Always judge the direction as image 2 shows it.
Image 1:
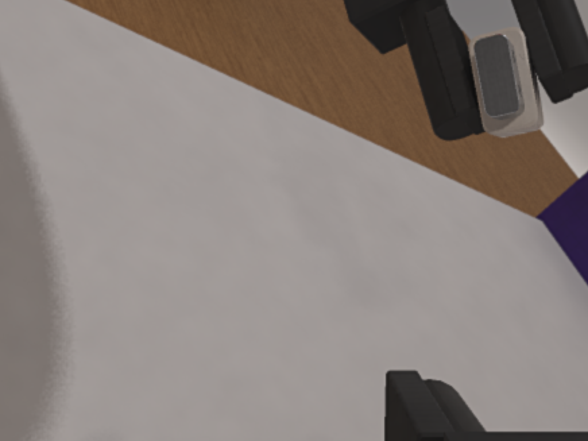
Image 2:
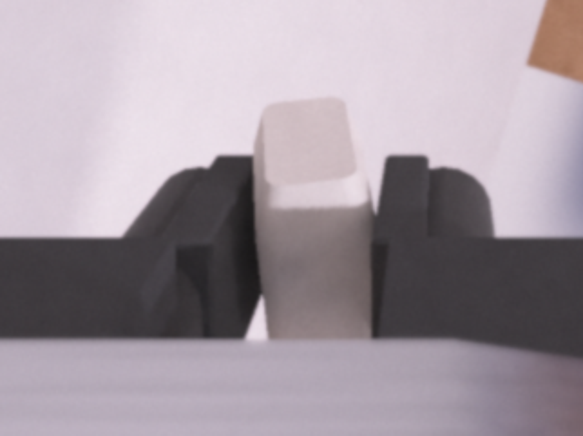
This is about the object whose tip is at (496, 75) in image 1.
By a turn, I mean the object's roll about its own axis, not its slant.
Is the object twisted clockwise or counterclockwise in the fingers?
Counterclockwise
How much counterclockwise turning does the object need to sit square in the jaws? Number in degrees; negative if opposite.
-9
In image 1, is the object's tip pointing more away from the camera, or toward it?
Toward
